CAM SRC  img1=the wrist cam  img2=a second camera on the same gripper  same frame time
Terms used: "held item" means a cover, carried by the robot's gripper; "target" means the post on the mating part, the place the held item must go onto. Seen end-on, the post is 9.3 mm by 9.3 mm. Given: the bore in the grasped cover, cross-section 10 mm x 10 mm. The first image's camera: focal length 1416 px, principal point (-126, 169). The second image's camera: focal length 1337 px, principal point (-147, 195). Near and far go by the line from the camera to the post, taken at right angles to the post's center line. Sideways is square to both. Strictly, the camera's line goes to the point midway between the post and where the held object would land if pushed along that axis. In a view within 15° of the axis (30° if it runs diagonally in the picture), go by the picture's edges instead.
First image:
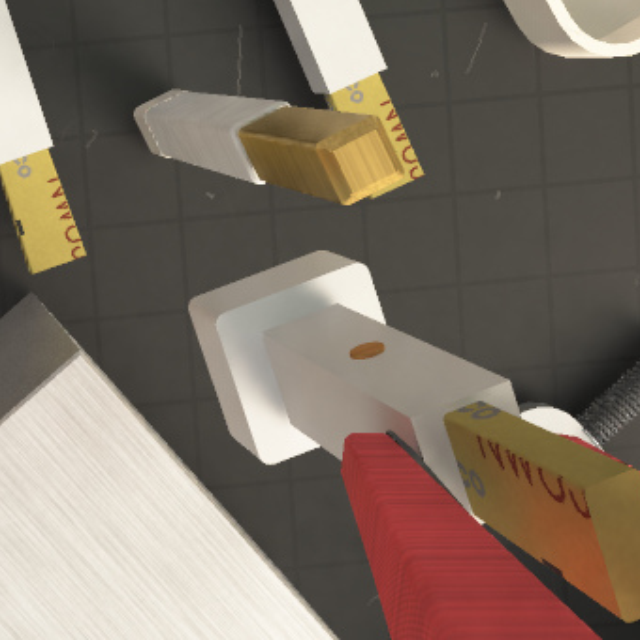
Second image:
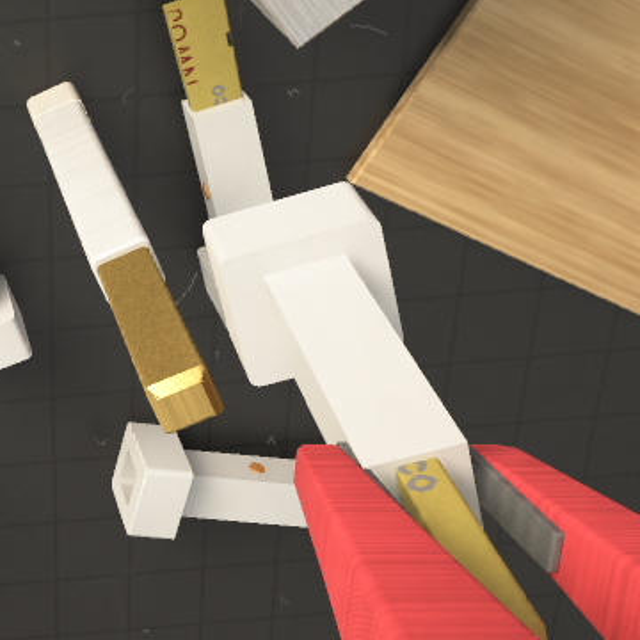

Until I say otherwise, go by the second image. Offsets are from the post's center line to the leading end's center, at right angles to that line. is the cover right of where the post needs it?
yes

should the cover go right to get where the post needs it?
no

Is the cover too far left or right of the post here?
right

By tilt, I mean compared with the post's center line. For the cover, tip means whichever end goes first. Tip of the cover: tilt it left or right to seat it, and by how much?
Left by 2.6°

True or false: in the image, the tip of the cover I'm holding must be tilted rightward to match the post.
False

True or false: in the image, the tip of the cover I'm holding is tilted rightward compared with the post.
True

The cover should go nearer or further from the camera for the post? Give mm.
Further, 14.8 mm.

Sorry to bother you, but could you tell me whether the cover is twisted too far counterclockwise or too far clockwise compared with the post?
Clockwise

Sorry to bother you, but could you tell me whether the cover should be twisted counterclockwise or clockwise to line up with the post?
Counterclockwise

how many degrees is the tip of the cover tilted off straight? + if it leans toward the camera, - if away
-2.2°

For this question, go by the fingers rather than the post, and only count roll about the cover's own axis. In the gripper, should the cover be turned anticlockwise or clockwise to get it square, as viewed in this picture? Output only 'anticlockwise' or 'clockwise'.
clockwise
